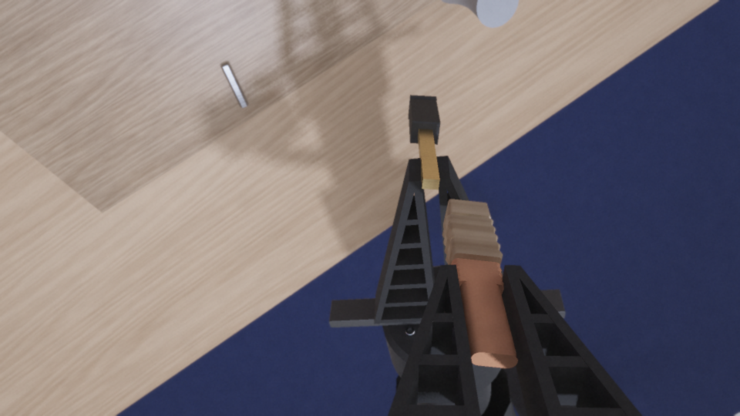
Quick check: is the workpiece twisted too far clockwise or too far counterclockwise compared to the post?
clockwise
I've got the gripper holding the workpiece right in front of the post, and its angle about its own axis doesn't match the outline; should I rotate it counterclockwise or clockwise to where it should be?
Rotate it 4° counterclockwise.
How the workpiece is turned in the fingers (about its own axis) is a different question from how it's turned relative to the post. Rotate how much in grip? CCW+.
+8°
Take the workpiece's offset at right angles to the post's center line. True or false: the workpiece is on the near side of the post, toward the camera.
False
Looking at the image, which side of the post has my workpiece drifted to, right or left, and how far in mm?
Right, 10.1 mm
